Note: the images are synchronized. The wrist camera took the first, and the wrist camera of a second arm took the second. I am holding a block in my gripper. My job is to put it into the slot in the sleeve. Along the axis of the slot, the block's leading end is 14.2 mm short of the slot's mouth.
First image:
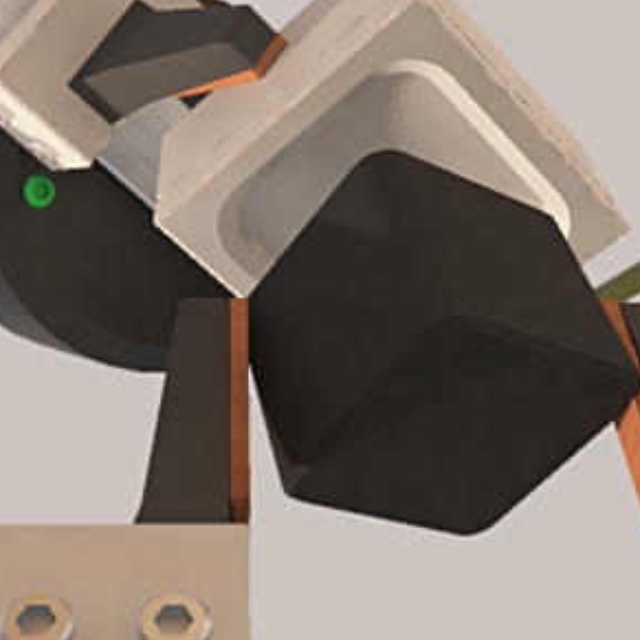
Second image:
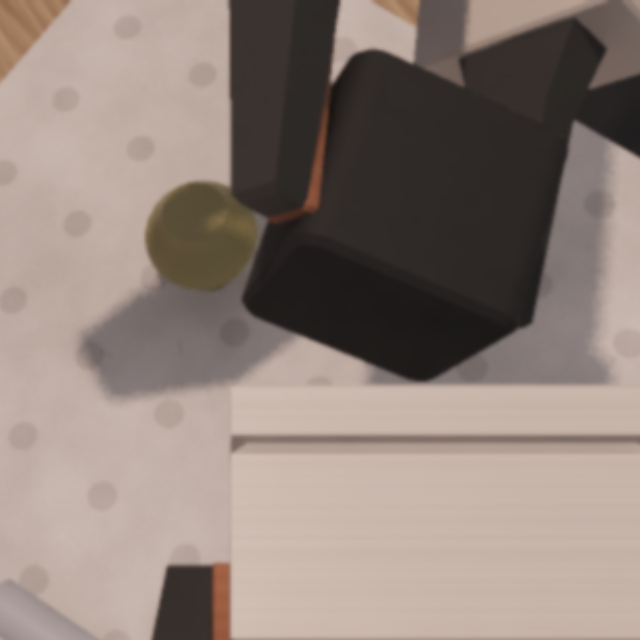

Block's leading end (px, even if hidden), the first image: [395, 268]
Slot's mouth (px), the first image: [394, 227]
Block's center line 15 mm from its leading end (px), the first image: [442, 386]
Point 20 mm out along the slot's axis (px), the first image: [418, 331]
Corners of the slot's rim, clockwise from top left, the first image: [219, 225], [411, 62], [566, 230], [380, 370]
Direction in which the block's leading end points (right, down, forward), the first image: [-0.21, -0.71, 0.67]
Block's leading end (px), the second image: [368, 320]
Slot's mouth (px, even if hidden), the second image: [409, 446]
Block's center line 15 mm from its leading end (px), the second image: [408, 194]
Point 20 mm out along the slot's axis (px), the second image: [403, 264]
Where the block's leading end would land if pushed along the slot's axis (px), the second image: [372, 449]
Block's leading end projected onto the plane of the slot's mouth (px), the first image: [379, 199]
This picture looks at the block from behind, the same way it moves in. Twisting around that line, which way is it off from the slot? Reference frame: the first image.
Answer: Counterclockwise.
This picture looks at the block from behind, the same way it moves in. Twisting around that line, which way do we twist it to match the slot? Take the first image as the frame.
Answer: Clockwise.
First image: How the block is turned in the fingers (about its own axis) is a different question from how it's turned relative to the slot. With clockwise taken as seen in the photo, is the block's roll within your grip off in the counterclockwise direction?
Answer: No
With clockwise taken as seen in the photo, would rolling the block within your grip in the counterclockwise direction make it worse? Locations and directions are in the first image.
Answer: No
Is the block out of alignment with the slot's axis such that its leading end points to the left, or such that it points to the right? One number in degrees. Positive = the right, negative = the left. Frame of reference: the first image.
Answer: -6.8
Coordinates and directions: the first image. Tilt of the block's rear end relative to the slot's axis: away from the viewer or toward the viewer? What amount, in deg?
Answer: 16.5 degrees away
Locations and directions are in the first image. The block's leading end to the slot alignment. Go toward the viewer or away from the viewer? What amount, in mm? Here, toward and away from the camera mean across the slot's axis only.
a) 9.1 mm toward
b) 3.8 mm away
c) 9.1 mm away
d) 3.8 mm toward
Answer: b
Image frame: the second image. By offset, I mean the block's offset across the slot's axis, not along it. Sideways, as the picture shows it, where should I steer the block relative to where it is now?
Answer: Further right
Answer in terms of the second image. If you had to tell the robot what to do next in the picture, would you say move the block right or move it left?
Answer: I'd say move it right.
